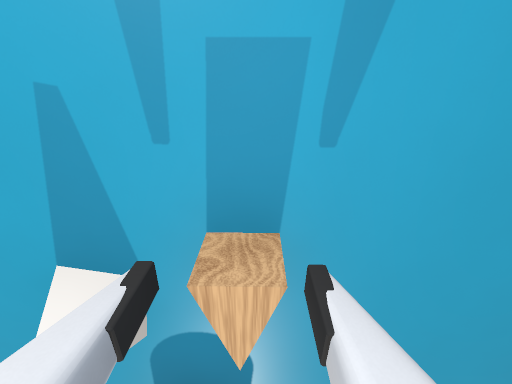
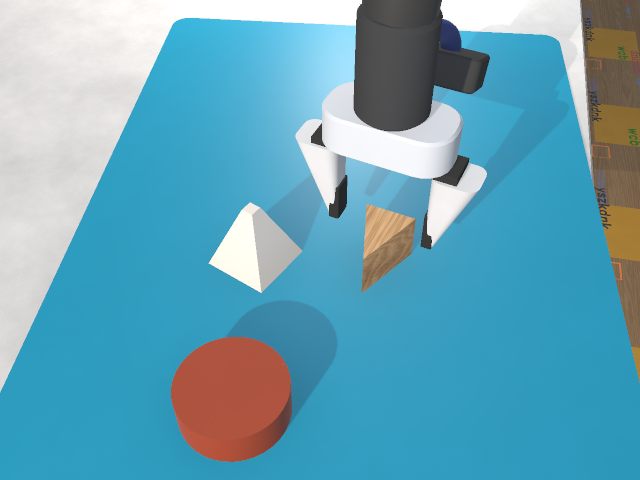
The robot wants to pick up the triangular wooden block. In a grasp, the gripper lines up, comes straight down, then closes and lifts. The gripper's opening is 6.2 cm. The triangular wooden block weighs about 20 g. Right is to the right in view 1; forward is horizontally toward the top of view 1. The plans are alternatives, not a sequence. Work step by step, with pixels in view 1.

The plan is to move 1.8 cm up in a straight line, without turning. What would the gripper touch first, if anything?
Path of the gripper's tip: [231, 276] to [225, 314]
Height above the table: 2.5 cm to 4.2 cm
Nothing is in the way.
Answer: Nothing

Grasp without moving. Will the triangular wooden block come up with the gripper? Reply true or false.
Open fingertips: [157, 275] and [305, 278]
Their height above the table: 2.5 cm
Way in: clear.
The fingers overlap it by 1.1 cm from their tips.
Width at the pads: 3.6 cm
Once gripped, the pads press on it head-on.
Weight: about 20 g
Center of mass: [241, 284], 1.3 cm horizontally from the middle of where it's gripped
The pads can hold that.
Answer: true

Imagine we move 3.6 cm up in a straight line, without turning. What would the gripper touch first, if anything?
Path of the gripper's tip: [231, 276] to [217, 372]
Height above the table: 2.5 cm to 6.1 cm
Nothing is in the way.
Answer: Nothing

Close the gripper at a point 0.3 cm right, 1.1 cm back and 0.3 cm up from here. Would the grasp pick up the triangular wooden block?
Open fingertips: [166, 300] and [311, 303]
Their height above the table: 2.7 cm
Way in: clear.
The fingers overlap it by 0.8 cm from their tips.
Width at the pads: 2.9 cm
Once gripped, the pads press on it about 20° from head-on.
Weight: about 20 g
Center of mass: [241, 284], 0.0 cm horizontally from the middle of where it's gripped
The pads can hold that.
Answer: Yes
